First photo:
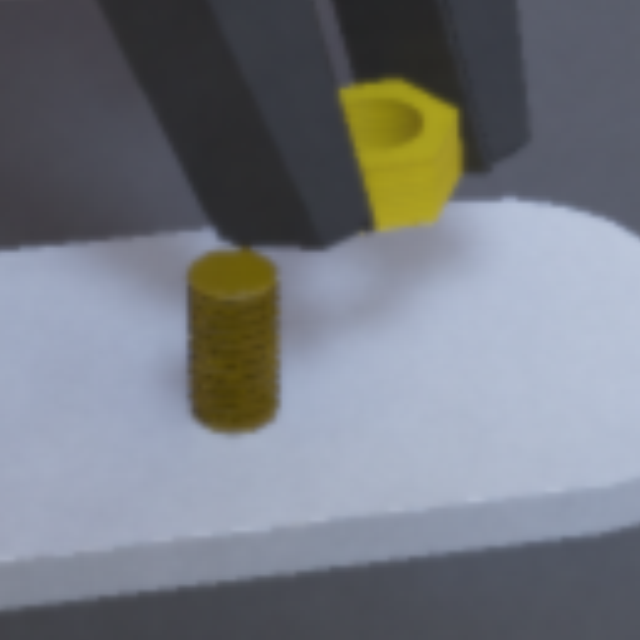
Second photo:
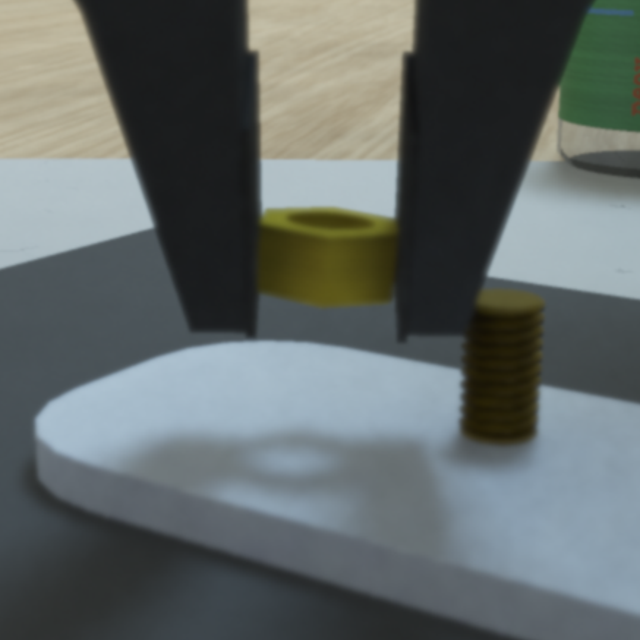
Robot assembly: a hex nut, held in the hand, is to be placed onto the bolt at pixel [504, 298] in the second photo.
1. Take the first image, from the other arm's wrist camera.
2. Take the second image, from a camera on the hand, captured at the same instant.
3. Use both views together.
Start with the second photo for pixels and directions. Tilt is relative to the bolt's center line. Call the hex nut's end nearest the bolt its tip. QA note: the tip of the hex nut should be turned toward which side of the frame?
Right
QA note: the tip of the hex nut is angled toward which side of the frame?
Left
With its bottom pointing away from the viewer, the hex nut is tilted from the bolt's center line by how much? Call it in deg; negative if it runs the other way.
-0.4
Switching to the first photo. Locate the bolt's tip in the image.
(232,270)
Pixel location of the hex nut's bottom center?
(377,191)
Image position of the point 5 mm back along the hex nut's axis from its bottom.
(374,125)
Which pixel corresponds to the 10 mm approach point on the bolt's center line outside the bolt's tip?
(230,130)
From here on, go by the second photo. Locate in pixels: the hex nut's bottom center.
(324,289)
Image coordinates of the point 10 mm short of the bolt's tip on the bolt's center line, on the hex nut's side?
(510,160)
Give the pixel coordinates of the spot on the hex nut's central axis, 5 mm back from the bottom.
(330,221)
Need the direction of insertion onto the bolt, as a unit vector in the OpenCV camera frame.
[-0.01, 0.97, 0.24]
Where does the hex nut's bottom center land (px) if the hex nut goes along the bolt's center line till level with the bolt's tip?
(324,295)
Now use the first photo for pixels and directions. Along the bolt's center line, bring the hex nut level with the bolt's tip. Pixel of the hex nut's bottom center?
(377,196)
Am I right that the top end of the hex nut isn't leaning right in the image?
Yes
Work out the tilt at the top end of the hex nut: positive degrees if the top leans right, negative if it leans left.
-2.3°
